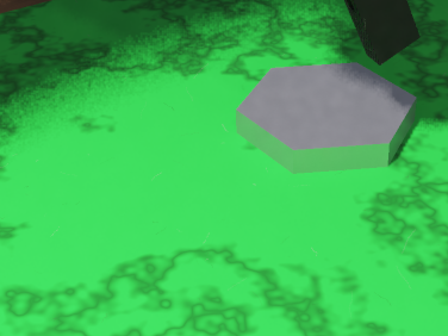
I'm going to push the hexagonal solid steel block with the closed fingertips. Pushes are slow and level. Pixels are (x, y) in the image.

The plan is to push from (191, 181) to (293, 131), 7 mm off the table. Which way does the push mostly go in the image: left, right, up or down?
right

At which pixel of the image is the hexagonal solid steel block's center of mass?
(326, 114)

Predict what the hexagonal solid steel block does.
It slides along with almost no turn.
